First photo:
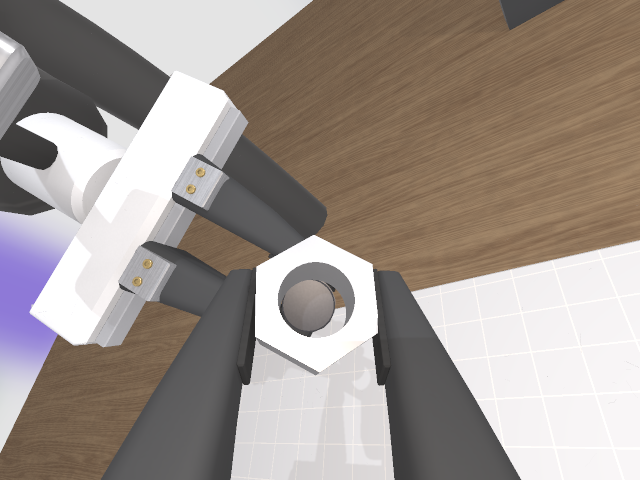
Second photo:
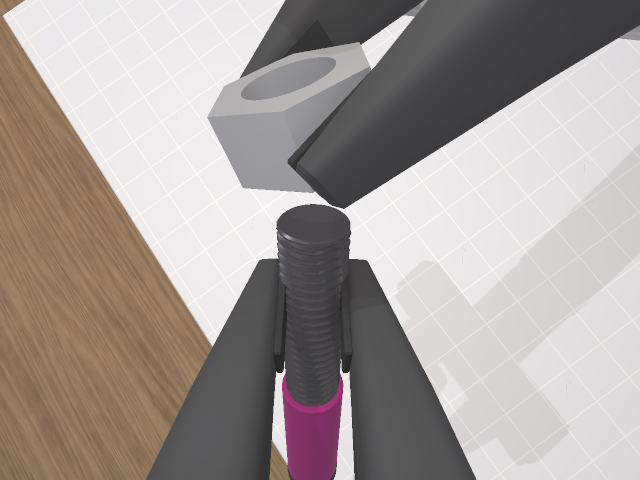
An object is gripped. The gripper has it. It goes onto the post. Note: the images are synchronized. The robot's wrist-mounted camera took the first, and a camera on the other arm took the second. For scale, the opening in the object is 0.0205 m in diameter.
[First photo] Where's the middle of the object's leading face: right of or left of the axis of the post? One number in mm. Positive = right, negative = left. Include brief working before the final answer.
Leading end at [313, 311], post at [308, 305]
Gap along the axis ≈ 18.4 mm
Pushed straight on, it lands at [313, 306]
Its miss has a component of 5.0 px right
Scale that way ≈ 2.79 px/mm
Offset = 5.0 / 2.79 = 1.8 mm
=> +1.8

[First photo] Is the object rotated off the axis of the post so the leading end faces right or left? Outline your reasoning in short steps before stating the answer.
Leading end at [313, 311]
10 mm back along its center line: [315, 304]
If it were straight, that would be at [312, 315]
The difference has a component of 2.1 px right
At about 3.54 px/mm, that's 2.1 / 3.54 = 0.6 mm
Its tail end leans asin(0.6 / 10) = 3° that way, so its leading end points left
=> left

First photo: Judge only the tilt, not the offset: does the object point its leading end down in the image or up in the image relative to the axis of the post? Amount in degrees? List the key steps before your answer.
Leading end at [313, 311]
10 mm back along its center line: [315, 304]
If it were straight, that would be at [312, 315]
The difference has a component of 10.9 px up in the image
At about 3.59 px/mm, that's 10.9 / 3.59 = 3.0 mm
Its tail end leans asin(3.0 / 10) = 17° that way, so its leading end points down in the image
=> 17° down

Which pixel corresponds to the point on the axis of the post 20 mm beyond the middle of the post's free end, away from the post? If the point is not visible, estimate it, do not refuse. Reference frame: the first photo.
[307, 310]

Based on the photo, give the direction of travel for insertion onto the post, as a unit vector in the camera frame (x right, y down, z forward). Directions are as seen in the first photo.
[-0.01, 0.09, 1.00]

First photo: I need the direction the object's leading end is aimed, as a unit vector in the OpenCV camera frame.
[-0.07, 0.39, 0.92]

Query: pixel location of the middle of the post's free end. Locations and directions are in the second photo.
[313, 221]

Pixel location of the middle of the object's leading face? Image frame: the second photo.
[312, 150]

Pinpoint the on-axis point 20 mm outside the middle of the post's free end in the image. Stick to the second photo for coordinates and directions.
[314, 146]

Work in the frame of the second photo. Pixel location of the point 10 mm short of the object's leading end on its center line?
[298, 109]

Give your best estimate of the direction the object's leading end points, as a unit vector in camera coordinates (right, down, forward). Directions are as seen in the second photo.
[0.28, 0.73, 0.62]

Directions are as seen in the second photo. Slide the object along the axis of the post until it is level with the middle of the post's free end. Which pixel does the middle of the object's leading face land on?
[311, 217]
